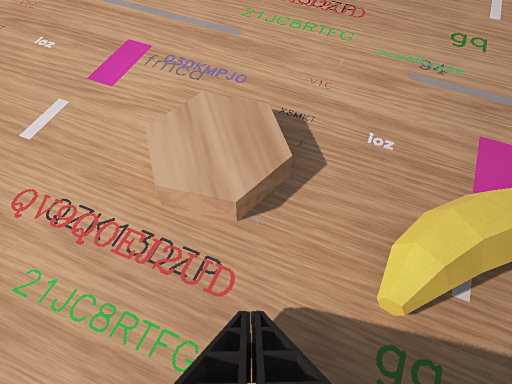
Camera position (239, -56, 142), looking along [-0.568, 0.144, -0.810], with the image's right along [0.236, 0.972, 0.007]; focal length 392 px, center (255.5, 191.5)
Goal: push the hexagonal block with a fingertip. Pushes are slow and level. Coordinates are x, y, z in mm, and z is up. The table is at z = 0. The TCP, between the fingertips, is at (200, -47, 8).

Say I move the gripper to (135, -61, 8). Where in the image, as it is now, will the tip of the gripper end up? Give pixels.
(184, 186)

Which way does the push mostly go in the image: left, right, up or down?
up

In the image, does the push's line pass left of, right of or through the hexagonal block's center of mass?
Left of it

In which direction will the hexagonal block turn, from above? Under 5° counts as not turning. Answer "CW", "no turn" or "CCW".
CW

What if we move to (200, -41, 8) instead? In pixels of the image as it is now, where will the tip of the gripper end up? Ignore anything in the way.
(268, 325)

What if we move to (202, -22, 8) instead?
(324, 318)

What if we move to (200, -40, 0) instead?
(271, 331)

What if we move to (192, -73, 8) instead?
(171, 324)
